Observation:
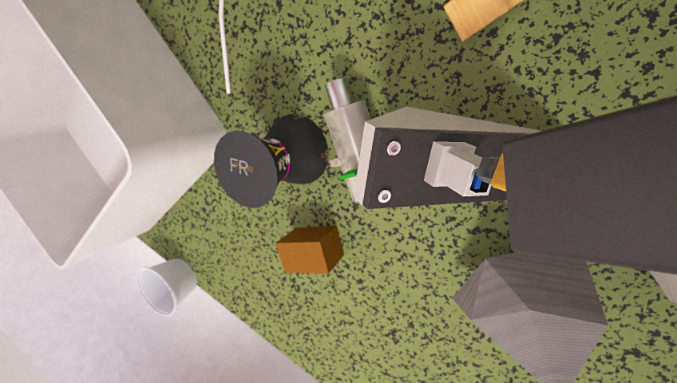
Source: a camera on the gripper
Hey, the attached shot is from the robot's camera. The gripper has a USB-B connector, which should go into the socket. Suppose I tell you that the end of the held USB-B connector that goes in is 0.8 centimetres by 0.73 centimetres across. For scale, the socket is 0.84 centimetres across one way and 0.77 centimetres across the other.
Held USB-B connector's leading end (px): [489, 169]
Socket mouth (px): [481, 180]
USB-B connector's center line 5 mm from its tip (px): [498, 171]
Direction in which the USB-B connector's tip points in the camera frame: [-0.10, -0.17, 0.98]
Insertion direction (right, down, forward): [-0.35, -0.41, 0.84]
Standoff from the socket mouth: 1.7 mm
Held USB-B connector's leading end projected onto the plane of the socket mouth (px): [485, 167]
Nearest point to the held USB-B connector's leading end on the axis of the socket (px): [485, 183]

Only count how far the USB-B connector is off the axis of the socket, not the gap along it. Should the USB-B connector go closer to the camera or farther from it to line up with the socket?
Farther

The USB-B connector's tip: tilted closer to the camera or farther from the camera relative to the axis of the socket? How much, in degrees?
Farther, 20°

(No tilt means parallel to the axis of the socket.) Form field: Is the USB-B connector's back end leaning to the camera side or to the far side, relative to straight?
The back end leans 20° to the camera side.

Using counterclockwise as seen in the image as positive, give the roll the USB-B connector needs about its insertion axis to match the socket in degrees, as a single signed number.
14

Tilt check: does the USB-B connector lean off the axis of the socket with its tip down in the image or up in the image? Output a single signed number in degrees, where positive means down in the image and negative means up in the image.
8

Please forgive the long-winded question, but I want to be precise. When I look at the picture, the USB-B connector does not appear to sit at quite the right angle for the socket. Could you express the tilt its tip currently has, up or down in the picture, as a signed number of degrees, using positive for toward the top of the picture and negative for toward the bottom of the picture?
-8°
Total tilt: 21°
